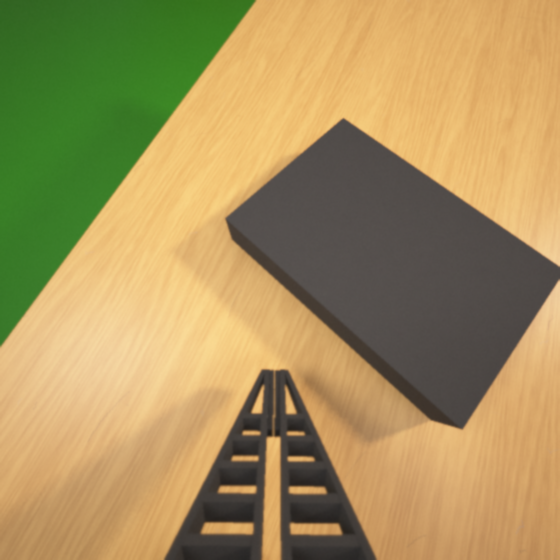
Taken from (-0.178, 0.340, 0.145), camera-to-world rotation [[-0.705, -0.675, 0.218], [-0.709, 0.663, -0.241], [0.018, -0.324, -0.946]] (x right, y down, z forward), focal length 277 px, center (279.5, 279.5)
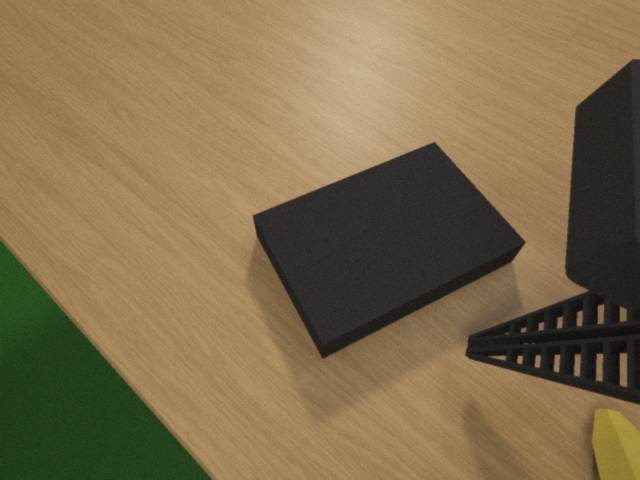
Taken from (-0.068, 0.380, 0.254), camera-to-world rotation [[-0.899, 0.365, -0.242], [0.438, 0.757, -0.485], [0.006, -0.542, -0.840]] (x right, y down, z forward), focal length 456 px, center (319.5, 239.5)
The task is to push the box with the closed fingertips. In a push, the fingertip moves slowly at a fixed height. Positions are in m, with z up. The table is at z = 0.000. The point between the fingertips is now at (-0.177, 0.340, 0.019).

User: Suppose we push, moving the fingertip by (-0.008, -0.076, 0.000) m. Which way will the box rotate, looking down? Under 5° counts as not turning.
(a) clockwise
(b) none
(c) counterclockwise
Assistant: c
